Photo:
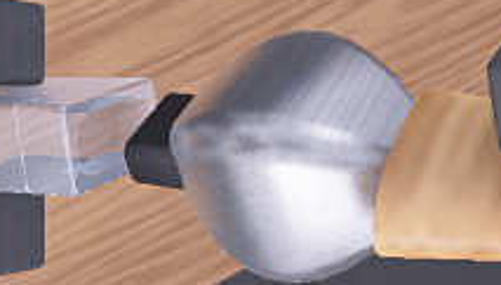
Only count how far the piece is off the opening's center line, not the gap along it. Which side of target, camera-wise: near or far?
Near.
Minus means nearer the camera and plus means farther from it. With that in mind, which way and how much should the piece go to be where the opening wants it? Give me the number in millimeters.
+1.6 mm
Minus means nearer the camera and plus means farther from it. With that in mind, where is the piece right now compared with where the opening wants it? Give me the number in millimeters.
-1.6 mm
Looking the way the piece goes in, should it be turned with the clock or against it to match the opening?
With it
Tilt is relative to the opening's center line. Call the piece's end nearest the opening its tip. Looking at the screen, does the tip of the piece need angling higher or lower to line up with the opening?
Lower
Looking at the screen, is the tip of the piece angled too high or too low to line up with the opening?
Too high
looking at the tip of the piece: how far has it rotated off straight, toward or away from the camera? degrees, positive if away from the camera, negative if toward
-6°
